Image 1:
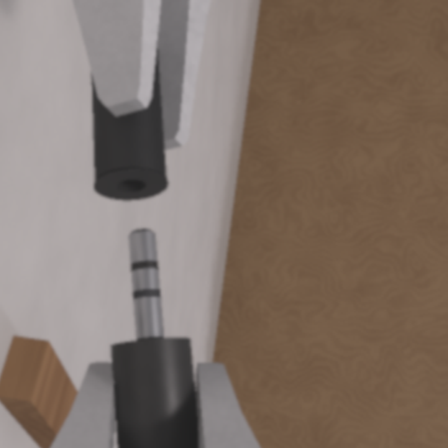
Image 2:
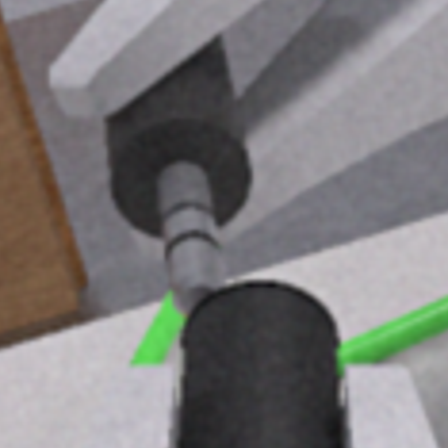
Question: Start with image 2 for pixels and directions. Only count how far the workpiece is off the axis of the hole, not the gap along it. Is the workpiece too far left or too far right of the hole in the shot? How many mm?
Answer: Left, 3.7 mm
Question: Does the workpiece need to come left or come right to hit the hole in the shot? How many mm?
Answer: Right, 3.7 mm
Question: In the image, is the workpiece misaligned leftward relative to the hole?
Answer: Yes
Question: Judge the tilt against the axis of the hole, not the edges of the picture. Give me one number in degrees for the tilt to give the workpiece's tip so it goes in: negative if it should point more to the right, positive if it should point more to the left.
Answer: +7°
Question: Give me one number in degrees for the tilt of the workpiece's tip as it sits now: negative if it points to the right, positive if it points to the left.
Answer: -7°
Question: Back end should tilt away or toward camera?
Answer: toward
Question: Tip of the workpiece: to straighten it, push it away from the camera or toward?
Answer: Away
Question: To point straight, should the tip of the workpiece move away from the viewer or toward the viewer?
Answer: away
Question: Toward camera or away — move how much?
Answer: 0.6 mm toward the camera.
